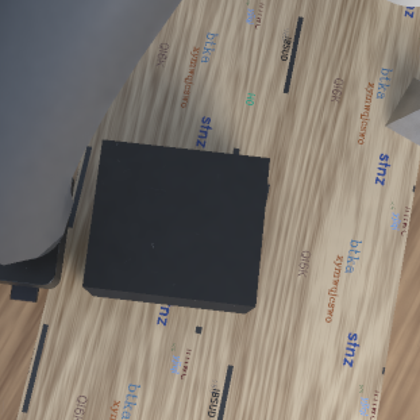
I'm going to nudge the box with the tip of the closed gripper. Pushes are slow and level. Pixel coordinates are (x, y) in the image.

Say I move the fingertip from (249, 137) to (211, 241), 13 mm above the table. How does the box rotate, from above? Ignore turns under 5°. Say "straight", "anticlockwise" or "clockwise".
clockwise
